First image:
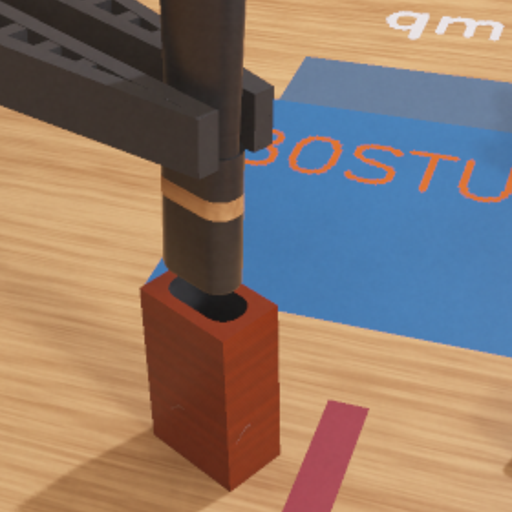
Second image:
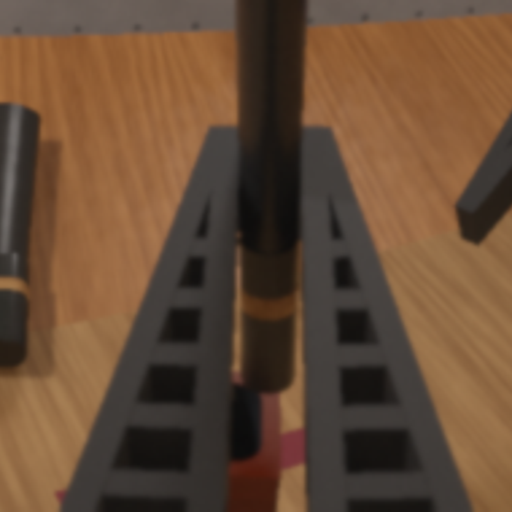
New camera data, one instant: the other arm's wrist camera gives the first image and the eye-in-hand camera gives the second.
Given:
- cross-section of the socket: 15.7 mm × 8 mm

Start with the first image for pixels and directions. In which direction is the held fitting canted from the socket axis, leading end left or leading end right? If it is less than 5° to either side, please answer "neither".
neither
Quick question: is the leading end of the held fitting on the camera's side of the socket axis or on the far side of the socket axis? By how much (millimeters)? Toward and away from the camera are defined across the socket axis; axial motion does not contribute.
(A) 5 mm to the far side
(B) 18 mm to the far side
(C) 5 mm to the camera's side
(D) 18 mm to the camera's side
C
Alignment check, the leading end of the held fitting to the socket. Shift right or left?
Right
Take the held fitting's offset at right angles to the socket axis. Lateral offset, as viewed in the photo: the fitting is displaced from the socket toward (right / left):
Left
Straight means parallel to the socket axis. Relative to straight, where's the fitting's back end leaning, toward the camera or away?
It's leaning away from the camera.
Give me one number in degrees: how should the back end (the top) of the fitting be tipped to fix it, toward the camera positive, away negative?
+2.9°
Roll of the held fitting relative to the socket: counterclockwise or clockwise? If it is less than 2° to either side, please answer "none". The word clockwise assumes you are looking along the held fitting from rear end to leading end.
none
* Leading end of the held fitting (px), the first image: (202, 272)
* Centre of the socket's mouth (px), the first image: (207, 296)
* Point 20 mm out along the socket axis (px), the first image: (202, 200)
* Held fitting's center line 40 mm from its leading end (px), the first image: (201, 47)
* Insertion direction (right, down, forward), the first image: [0.06, 0.81, 0.58]
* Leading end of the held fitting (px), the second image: (268, 358)
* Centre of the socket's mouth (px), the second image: (233, 421)
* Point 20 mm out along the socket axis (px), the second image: (242, 316)
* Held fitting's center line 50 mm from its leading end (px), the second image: (270, 44)
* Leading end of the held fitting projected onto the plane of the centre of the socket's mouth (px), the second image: (263, 405)
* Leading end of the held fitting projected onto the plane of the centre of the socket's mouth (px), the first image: (205, 316)
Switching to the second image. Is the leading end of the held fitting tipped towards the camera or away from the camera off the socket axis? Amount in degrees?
Away, 0.6°
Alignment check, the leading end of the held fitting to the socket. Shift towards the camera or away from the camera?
Towards
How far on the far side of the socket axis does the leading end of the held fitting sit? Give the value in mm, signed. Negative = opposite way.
4
